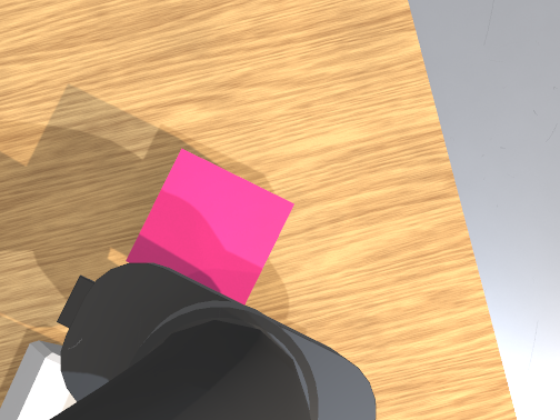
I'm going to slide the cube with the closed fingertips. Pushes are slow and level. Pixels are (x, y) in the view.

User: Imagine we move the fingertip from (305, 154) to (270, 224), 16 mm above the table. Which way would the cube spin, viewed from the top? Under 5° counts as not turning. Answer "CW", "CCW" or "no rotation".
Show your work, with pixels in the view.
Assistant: In the view, it goes mostly down.
The center of mass is at (210, 234).
The push's line passes right of the center of mass.
Pushing down, right of the center of mass, turns it clockwise.
Answer: CW
